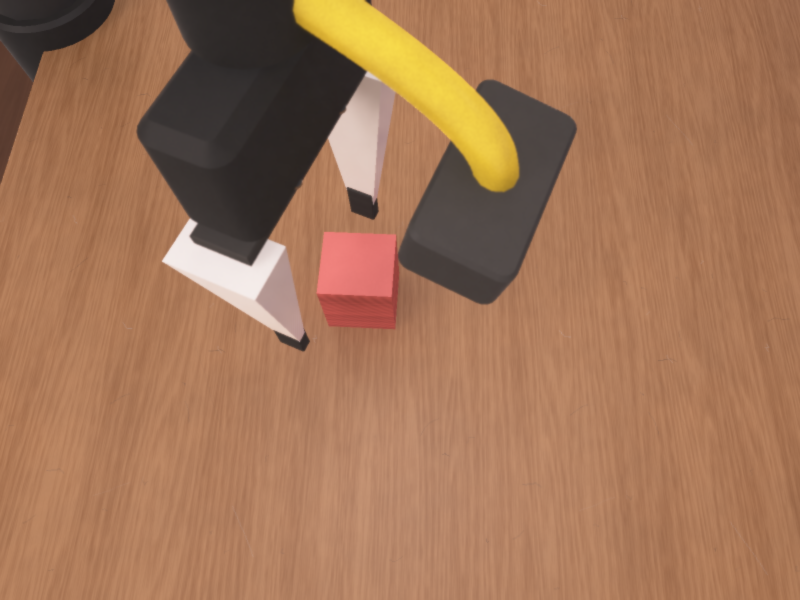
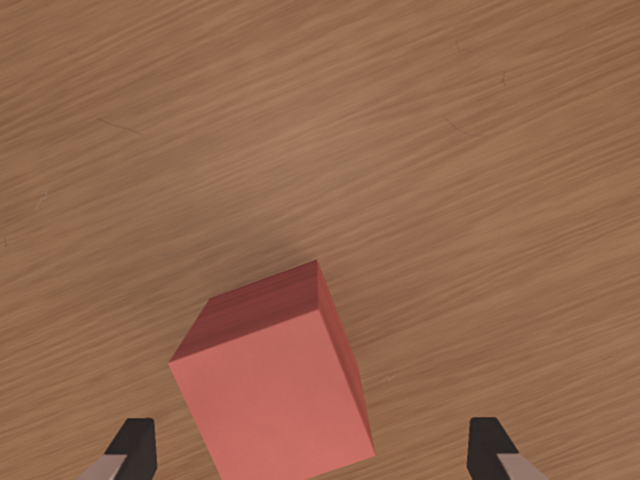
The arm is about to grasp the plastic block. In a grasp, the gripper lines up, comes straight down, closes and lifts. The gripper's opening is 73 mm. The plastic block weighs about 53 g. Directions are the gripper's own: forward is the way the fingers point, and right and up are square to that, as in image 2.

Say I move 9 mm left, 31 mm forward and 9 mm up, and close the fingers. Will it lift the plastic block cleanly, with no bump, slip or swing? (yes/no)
yes
